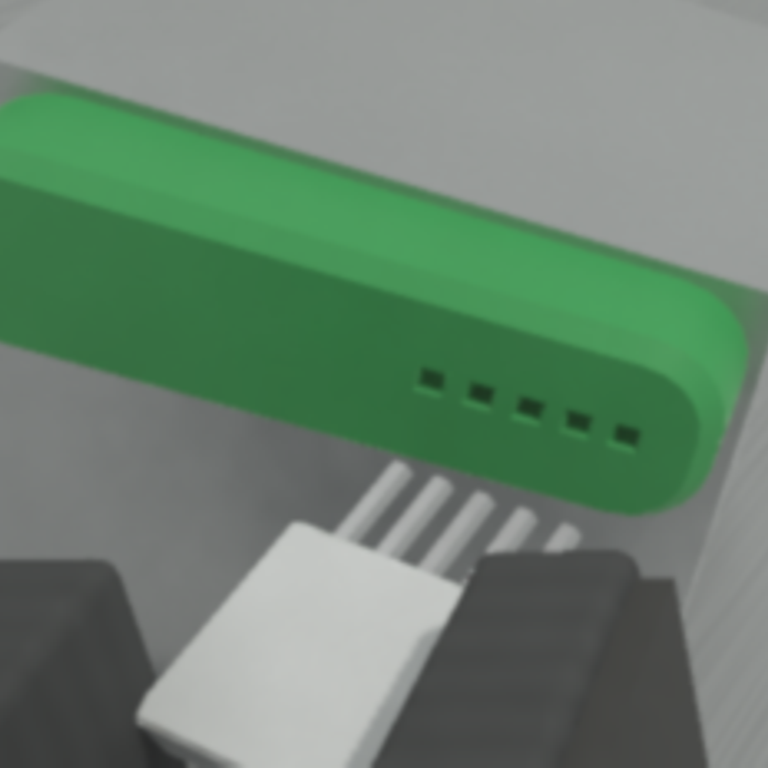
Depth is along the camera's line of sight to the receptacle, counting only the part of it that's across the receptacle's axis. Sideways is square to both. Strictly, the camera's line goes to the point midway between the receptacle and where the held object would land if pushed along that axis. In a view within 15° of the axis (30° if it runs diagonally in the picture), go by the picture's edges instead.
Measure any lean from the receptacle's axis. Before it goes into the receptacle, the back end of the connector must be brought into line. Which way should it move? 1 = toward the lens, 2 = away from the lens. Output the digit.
1

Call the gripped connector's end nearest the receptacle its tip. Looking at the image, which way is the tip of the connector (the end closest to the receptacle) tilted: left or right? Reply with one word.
right

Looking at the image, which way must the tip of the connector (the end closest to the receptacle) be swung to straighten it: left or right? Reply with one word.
left

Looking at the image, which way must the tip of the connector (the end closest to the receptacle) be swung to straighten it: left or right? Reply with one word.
left

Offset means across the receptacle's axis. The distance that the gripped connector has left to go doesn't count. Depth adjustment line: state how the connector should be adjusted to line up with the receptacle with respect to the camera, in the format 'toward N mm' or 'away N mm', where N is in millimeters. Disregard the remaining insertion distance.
away 0.8 mm
